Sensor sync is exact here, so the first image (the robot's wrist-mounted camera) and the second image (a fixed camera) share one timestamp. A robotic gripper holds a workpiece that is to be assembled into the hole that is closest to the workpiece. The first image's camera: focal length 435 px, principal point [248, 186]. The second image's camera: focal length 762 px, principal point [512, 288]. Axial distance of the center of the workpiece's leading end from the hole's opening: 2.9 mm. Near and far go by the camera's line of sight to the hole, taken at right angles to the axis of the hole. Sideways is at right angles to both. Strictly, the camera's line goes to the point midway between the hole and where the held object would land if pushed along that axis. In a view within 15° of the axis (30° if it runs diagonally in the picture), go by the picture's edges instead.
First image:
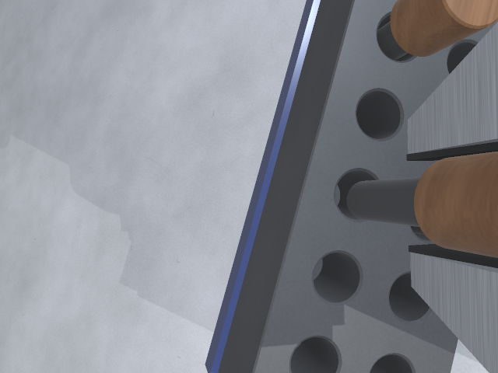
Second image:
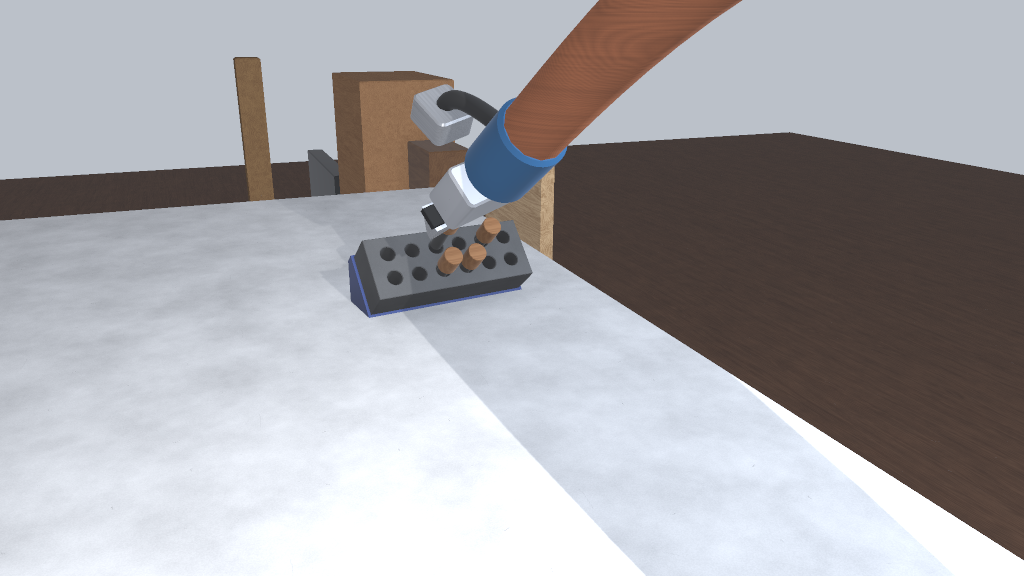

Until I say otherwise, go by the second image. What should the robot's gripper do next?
It's lined up and straight, so push it straight in.
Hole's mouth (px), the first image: [359, 195]
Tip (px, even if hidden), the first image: [362, 200]
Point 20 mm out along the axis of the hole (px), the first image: [401, 195]
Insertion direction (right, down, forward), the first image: [-0.22, 0.02, 0.98]
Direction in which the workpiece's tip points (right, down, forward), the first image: [-0.22, 0.02, 0.98]
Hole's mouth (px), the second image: [435, 246]
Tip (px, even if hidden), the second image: [435, 245]
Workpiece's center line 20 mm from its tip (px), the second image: [442, 234]
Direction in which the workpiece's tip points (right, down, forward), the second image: [-0.38, 0.40, 0.83]
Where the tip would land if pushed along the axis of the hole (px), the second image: [434, 246]
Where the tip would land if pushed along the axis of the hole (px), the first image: [357, 200]
